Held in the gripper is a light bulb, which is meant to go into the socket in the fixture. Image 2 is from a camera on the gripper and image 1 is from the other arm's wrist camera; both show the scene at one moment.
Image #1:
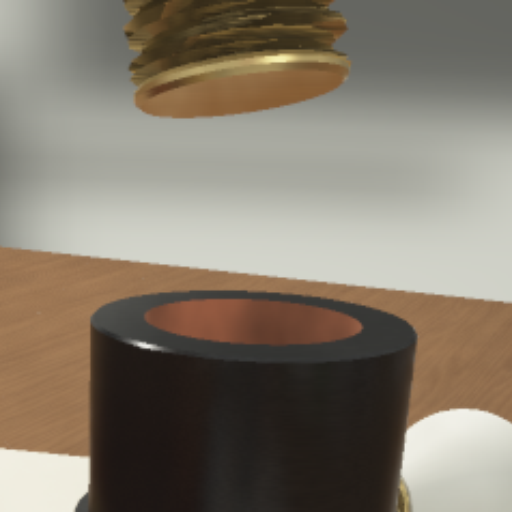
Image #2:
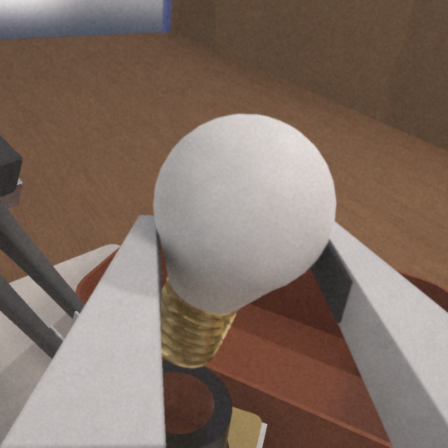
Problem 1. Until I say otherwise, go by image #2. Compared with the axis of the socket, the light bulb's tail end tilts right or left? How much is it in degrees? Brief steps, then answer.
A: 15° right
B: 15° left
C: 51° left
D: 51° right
Leading end at x=181, y=340
50 mm back along its center line: x=233, y=225
If it were straight, that would be at x=191, y=217
The difference has a component of 42.2 px right
At about 3.34 px/mm, that's 42.2 / 3.34 = 12.6 mm
Its tail end leans asin(12.6 / 50) = 15° that way, so its leading end points left
=> A
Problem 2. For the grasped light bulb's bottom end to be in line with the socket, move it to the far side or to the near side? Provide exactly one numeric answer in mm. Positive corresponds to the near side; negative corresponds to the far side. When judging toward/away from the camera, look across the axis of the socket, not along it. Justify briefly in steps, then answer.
Image #2: leading end at x=181, y=340, socket at x=176, y=401
Image #1: leading end at x=241, y=95, socket at x=252, y=319
Let g be the gap along the axis, d the offset away from image #2's camera, and s the offset to the right in image #2
s ≈ -0.3 mm
In image #2 it looks 19.9 mm out along the axis: 0.63 g + 0.77 d = 19.9
In image #1 it looks 25.5 mm out along the axis: 0.98 g - 0.12 d + 0.16 s = 25.5
Solving: g = 26.6 mm, d = 4.1 mm
=> 4.1
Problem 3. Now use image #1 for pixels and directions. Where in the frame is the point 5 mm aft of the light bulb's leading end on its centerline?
x=236, y=50
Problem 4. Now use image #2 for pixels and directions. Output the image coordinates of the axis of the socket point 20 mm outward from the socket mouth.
x=180, y=362
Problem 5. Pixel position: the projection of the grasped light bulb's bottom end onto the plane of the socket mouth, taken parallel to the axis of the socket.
x=176, y=392
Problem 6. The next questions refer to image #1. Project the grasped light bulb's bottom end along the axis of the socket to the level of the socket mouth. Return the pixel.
x=228, y=323
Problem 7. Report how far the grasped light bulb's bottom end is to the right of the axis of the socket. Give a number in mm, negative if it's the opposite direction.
-3.0
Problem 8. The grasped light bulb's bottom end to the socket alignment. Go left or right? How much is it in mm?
3.0 mm right
